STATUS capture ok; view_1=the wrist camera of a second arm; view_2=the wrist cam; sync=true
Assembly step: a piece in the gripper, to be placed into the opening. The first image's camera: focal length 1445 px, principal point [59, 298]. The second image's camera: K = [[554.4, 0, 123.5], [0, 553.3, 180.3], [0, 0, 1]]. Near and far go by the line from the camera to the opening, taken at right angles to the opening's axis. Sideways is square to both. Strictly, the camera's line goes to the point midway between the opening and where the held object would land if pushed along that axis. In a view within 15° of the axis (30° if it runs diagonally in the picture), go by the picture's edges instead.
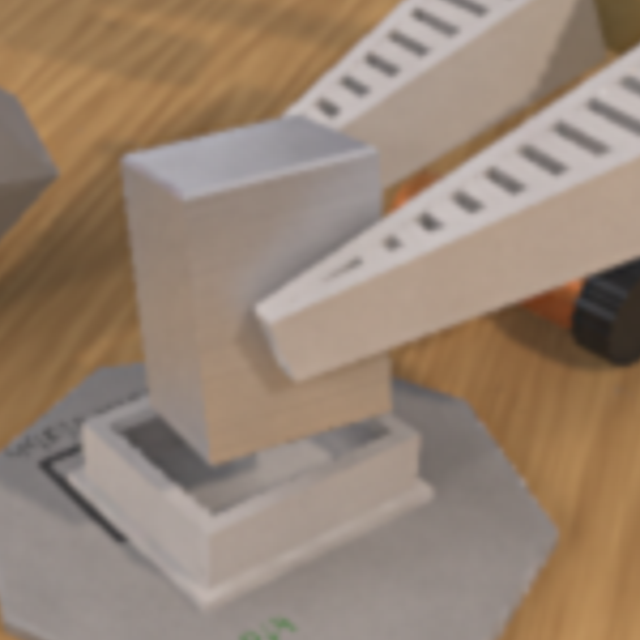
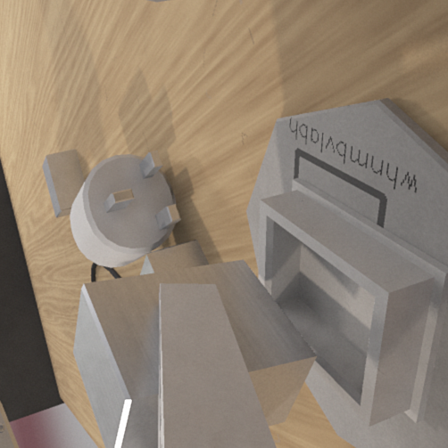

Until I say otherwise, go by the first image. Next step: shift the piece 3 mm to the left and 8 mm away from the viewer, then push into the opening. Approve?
Not yet. Tilt the piece's tail end 5.4° to the right and 7.6° toward the viewer, pivoting on its leading end. Roll it 11.3° anticlockwise, as seen from its tail end. Then make that move, and push it straight in.
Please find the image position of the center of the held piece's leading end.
[268, 411]
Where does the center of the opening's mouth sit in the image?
[248, 428]
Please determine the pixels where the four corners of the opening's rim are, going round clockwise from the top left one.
[117, 425], [278, 357], [382, 430], [214, 509]
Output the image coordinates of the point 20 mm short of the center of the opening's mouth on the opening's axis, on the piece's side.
[250, 320]
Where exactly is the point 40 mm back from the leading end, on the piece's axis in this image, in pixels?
[246, 155]
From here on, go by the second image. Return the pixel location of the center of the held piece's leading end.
[265, 336]
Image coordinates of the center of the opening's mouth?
[309, 303]
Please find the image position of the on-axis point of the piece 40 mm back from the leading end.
[98, 372]
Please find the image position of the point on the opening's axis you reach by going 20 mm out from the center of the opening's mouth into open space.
[230, 330]
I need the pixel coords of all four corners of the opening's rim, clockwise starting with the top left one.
[269, 221], [369, 298], [356, 397], [266, 307]
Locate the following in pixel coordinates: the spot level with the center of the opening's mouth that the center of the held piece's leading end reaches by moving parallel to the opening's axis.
[300, 324]
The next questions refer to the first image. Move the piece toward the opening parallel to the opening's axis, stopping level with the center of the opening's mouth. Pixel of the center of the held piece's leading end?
[267, 460]
